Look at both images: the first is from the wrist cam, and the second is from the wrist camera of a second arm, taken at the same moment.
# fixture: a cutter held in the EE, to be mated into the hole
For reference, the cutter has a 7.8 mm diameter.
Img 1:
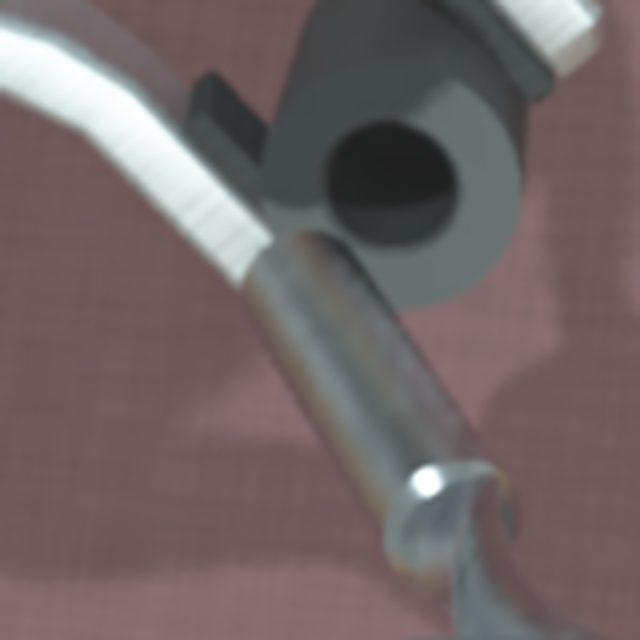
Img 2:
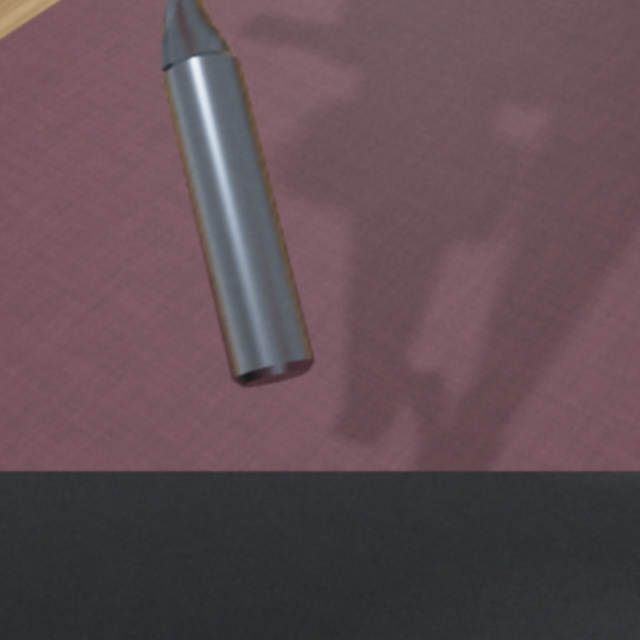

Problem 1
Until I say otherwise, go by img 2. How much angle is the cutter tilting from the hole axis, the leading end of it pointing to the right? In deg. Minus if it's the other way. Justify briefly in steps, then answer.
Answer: Leading end at (275, 378)
30 mm back along its center line: (203, 77)
If it were straight, that would be at (276, 47)
The difference has a component of 74.1 px to the left
At about 10.73 px/mm, that's 74.1 / 10.73 = 6.9 mm
Its back end leans asin(6.9 / 30) = 13° that way, so its leading end points to the right
Answer: 13
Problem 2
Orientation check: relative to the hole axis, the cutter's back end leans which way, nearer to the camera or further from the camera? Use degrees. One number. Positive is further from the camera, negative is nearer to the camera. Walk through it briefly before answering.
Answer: If it were straight, the cutter would be seen about 80° from end-on
It's seen about 97° from end-on
Its back end leans 97 - 80 = 17° further from the camera, so its leading end points nearer to the camera
Answer: 17
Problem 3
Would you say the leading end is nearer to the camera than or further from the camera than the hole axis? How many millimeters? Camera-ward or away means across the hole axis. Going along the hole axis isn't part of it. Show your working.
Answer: Img 2: leading end at (275, 378), hole at (223, 503)
Img 1: leading end at (298, 283), hole at (390, 188)
Let g be the gap along the axis, d the offset away from img 2's camera, and s the offset to the right in img 2
s ≈ 4.8 mm
In img 2 it looks 11.2 mm out along the axis: 0.96 g + 0.27 d - 0.01 s = 11.2
In img 1 it looks -4.3 mm across the axis (right is positive): 0.78 d - 0.62 s = -4.3
Solving: g = 12.2 mm, d = -1.7 mm
Answer: 1.7 mm nearer
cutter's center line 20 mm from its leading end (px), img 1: (395, 434)
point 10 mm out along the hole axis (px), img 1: (378, 246)
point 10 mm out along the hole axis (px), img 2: (223, 397)
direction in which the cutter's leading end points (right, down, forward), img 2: [0.22, 0.95, -0.22]
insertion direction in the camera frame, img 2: [0.00, 1.00, 0.07]
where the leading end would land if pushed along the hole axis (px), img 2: (275, 508)
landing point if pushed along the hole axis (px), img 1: (316, 212)
